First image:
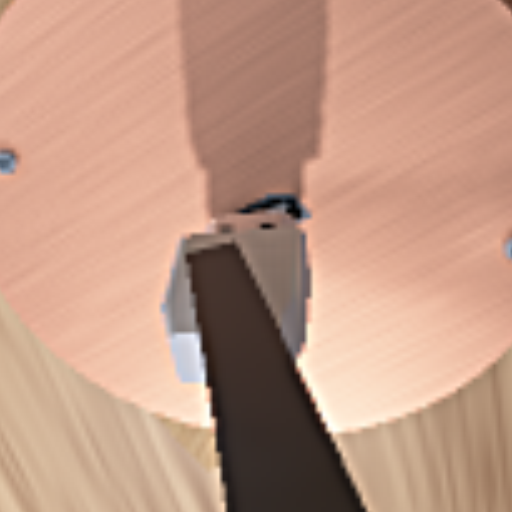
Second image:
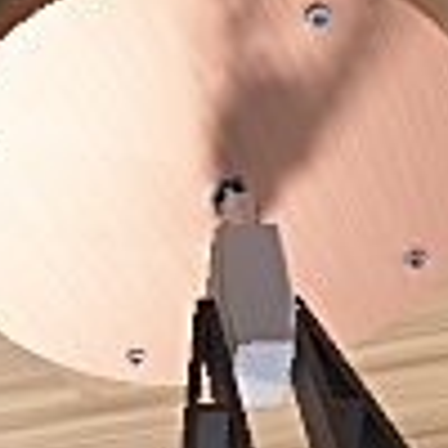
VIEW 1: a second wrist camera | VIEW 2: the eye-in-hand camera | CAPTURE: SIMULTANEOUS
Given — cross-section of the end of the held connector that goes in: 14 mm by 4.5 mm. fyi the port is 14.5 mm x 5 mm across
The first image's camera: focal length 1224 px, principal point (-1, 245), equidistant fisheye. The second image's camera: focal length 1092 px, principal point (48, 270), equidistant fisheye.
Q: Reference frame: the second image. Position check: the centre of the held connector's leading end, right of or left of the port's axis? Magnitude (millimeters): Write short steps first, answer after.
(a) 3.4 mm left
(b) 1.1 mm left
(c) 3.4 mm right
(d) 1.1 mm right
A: Tip at (233, 222), port at (238, 214)
Gap along the axis ≈ 1.6 mm
Pushed straight in, it lands at (232, 215)
Its miss has a component of 6.9 px left
Scale that way ≈ 6.11 px/mm
Offset = 6.9 / 6.11 = 1.1 mm
Answer: b

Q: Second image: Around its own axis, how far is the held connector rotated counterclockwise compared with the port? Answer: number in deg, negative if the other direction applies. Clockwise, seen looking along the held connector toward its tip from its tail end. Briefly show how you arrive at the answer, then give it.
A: Across its tip, its midline runs from (219, 222) to (247, 222)
Matched to the port, that would run from (220, 227) to (246, 217)
So it's rolled about 27° clockwise
Answer: -27
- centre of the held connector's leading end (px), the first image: (251, 224)
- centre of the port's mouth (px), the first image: (255, 225)
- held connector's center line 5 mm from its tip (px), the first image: (248, 243)
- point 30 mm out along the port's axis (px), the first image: (233, 348)
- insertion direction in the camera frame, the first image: [0.26, -0.55, 0.79]
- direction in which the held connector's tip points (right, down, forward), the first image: [0.26, -0.55, 0.79]
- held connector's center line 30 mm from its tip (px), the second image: (259, 367)
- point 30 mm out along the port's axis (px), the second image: (265, 357)
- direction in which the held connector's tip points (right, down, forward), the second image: [-0.01, -0.72, 0.69]
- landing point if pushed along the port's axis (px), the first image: (252, 219)
